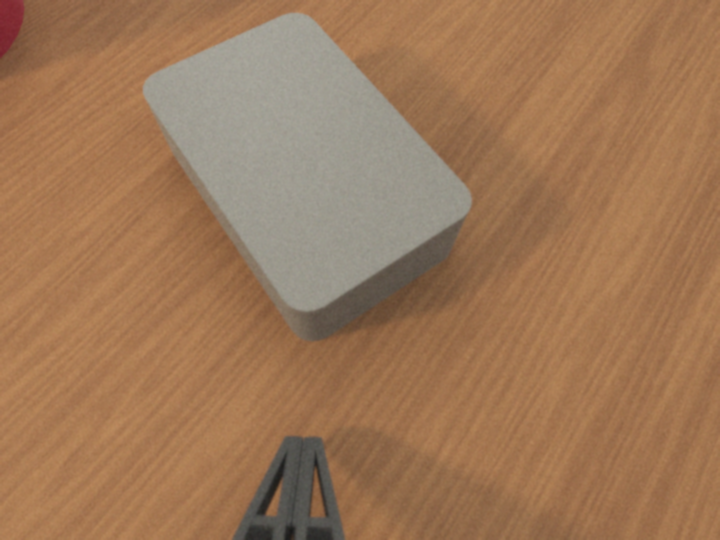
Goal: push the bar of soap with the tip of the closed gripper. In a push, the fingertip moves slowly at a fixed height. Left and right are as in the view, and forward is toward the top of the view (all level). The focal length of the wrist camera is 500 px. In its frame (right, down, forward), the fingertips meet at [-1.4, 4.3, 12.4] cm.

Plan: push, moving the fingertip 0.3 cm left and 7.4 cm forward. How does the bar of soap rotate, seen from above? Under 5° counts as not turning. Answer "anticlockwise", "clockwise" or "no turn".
no turn

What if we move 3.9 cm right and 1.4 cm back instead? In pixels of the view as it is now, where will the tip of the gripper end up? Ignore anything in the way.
[464, 508]
